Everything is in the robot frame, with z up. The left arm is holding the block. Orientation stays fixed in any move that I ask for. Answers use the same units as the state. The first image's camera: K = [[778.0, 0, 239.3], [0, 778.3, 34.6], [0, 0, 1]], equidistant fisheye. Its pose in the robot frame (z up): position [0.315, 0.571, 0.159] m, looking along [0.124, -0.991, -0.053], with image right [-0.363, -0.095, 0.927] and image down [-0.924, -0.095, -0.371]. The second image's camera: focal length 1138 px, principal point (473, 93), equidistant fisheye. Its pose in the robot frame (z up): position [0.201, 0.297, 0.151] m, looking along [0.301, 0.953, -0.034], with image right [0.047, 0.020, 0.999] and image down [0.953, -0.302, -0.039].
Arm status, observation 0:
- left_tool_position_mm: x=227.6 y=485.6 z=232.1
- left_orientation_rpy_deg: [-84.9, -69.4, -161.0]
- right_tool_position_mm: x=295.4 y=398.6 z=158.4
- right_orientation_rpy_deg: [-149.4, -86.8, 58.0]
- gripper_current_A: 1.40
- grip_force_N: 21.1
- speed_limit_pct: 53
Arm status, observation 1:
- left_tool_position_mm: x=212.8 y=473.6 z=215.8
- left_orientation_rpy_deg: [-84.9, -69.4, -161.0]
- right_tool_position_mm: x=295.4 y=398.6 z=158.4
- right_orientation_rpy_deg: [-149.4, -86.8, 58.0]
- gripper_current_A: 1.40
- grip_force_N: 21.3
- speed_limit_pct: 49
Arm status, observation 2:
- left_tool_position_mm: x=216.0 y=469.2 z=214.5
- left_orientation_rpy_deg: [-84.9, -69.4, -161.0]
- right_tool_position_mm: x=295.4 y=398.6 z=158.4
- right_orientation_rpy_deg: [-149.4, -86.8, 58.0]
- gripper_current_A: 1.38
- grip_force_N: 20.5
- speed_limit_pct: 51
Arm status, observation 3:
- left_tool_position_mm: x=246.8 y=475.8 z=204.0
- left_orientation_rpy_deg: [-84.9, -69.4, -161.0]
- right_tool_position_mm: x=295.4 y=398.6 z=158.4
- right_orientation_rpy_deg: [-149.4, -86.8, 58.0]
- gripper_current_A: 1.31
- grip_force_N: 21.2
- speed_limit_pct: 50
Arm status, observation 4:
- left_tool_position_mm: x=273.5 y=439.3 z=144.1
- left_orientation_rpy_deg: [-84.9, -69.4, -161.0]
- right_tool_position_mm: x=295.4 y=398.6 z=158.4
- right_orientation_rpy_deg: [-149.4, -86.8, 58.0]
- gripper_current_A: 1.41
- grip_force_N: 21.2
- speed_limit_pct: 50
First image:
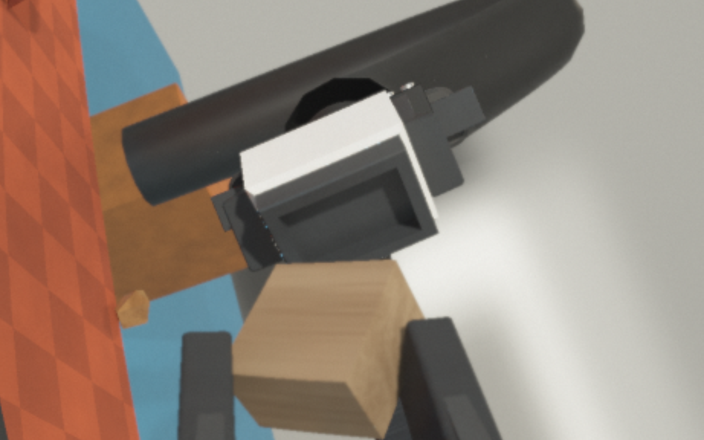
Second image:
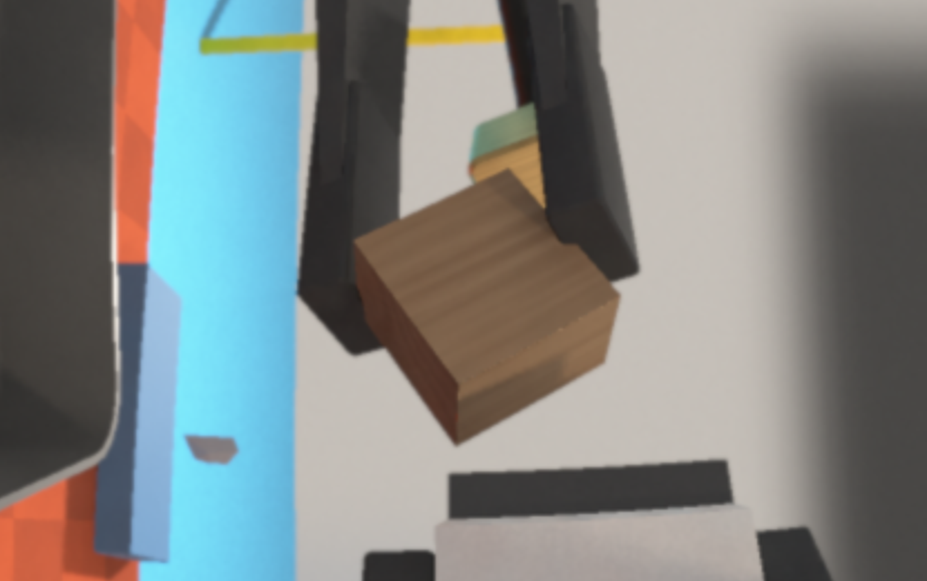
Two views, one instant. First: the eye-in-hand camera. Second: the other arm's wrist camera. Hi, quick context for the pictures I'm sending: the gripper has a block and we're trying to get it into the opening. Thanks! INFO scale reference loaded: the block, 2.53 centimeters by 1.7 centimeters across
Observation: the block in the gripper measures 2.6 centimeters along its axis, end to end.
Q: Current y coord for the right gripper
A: 398.6 mm

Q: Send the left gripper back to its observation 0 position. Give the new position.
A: x=227.6 y=485.6 z=232.1

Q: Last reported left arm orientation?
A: [-84.9, -69.4, -161.0]
